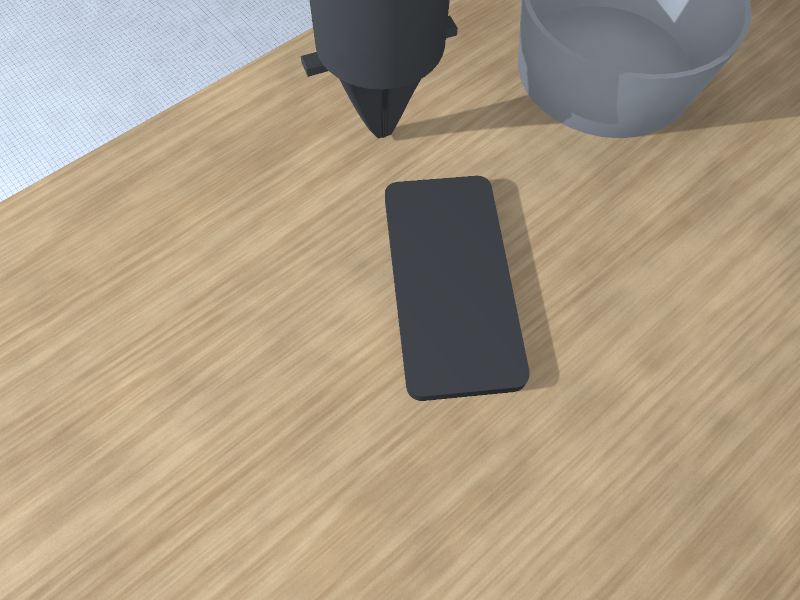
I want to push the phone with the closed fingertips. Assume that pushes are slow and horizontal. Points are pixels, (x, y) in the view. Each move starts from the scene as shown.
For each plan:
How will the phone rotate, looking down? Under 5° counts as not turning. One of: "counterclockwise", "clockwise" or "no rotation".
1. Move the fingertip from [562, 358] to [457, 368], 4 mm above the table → clockwise
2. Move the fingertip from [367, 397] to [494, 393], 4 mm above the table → counterclockwise
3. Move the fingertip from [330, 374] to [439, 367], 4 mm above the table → counterclockwise
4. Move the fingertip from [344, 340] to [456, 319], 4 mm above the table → counterclockwise
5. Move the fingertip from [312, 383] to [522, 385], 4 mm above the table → counterclockwise
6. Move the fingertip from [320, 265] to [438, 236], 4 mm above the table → clockwise
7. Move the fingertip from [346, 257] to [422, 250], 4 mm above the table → clockwise
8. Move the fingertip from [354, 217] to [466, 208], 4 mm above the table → clockwise
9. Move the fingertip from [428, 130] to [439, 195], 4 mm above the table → no rotation
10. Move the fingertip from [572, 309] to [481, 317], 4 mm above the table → clockwise
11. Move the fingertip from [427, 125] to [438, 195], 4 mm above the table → no rotation
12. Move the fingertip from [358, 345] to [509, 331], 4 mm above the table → counterclockwise
